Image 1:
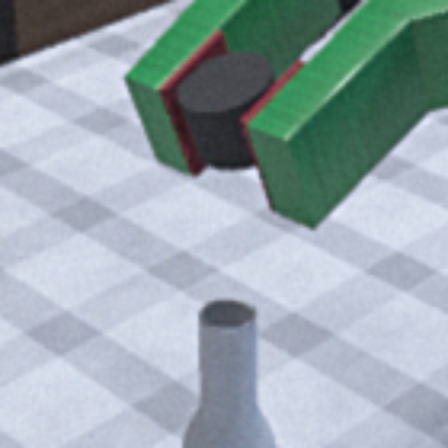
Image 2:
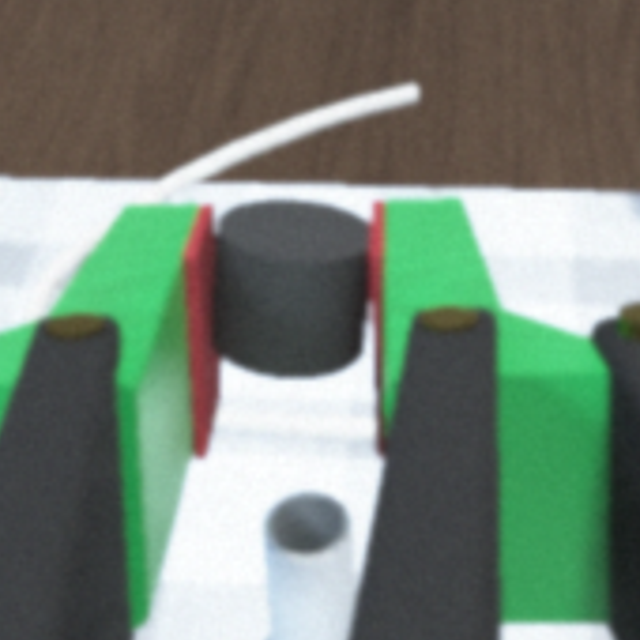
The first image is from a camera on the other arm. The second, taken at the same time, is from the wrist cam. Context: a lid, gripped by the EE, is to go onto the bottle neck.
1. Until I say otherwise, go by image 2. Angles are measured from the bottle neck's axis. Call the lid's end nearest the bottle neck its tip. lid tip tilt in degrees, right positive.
-8
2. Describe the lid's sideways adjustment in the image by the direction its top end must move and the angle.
Left, 8°
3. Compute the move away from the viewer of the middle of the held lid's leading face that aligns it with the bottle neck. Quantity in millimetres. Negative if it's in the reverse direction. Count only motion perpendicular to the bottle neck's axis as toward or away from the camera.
+4.4
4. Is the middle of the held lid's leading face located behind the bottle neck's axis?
No
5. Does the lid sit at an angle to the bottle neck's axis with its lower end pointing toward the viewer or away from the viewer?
Toward
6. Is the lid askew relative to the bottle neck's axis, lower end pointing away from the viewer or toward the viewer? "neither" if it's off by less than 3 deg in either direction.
Toward
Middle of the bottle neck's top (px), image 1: [228, 314]
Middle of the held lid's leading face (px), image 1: [246, 141]
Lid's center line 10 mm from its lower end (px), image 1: [228, 93]
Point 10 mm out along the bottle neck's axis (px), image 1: [227, 264]
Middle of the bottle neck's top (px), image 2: [306, 524]
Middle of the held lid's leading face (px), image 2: [286, 343]
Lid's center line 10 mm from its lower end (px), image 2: [294, 250]
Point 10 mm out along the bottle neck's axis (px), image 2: [301, 461]
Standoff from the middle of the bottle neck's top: 31.4 mm
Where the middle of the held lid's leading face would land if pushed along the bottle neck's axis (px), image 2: [303, 556]
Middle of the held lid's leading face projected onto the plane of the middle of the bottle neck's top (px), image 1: [246, 303]
